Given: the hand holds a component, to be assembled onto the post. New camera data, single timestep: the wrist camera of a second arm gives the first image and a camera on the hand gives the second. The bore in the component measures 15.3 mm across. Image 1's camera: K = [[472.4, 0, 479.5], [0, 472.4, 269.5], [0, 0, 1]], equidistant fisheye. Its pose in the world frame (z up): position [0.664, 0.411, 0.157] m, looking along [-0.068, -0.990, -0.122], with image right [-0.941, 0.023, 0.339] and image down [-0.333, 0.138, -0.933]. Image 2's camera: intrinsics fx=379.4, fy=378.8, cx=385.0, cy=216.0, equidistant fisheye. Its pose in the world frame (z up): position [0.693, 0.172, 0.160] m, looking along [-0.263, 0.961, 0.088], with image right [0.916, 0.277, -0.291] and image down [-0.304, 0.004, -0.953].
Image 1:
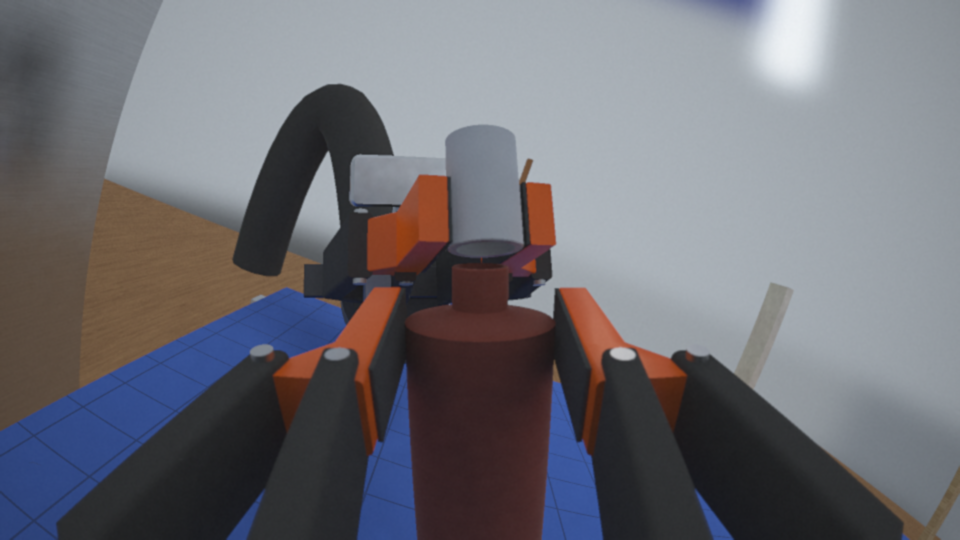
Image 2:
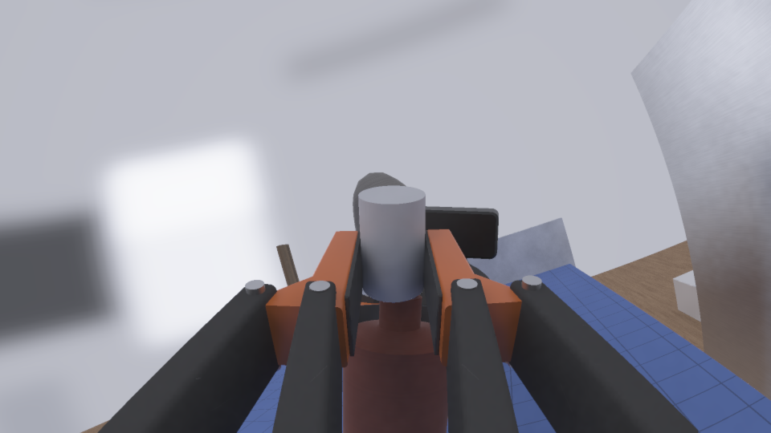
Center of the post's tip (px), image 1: (480, 266)
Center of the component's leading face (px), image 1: (485, 249)
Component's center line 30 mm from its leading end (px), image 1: (480, 144)
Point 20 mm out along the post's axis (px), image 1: (480, 185)
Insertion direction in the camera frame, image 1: [0.00, 0.99, 0.14]
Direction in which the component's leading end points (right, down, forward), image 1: [0.04, 0.98, -0.19]
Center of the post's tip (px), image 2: (400, 295)
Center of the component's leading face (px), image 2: (393, 286)
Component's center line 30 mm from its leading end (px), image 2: (391, 197)
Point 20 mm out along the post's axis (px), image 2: (403, 236)
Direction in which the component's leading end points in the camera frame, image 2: [0.02, 0.94, 0.33]
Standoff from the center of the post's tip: 3.8 mm
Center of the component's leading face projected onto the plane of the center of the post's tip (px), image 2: (392, 298)
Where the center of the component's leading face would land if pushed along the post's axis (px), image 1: (485, 263)
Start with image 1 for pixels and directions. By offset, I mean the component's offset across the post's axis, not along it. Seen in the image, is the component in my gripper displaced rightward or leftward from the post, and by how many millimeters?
Rightward, 1.4 mm
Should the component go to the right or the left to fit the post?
It should go to the left.
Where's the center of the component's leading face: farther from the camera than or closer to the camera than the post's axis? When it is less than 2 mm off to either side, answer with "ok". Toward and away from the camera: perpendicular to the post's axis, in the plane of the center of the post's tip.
Farther
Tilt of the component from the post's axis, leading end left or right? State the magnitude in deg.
Right, 3°
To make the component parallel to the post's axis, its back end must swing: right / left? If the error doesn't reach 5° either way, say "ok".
ok
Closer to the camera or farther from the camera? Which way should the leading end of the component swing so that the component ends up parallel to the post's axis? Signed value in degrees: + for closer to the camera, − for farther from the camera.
-19
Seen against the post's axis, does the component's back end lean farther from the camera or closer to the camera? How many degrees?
Farther, 19°
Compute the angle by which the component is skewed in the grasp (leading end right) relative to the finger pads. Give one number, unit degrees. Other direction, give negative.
0
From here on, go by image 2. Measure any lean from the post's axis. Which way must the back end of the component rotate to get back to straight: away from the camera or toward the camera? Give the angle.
Away from the camera, 19°
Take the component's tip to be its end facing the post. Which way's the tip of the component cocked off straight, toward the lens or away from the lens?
Away
